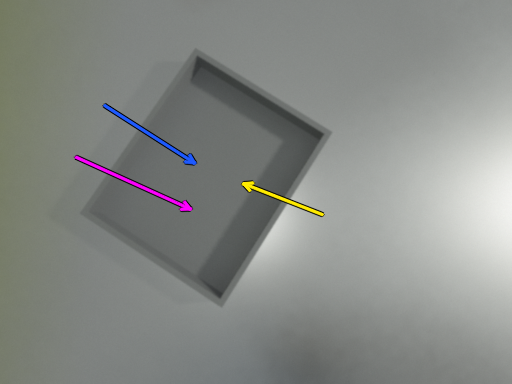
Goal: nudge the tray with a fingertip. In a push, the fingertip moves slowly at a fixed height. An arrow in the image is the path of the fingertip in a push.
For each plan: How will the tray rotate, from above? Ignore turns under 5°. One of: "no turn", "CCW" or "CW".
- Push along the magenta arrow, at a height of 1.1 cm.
CCW
